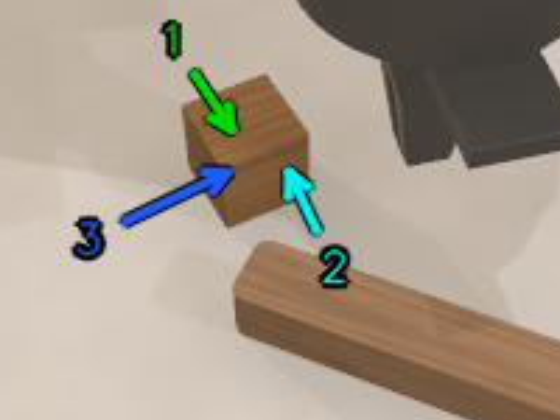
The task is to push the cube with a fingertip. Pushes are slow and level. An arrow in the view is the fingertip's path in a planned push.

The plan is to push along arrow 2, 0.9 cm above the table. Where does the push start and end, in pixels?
From (316, 230) to (288, 171)

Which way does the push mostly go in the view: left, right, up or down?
up

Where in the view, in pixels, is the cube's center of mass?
(246, 151)

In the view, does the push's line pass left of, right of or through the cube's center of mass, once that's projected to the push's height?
Right of it

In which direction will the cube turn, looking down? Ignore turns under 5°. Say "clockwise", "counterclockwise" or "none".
counterclockwise
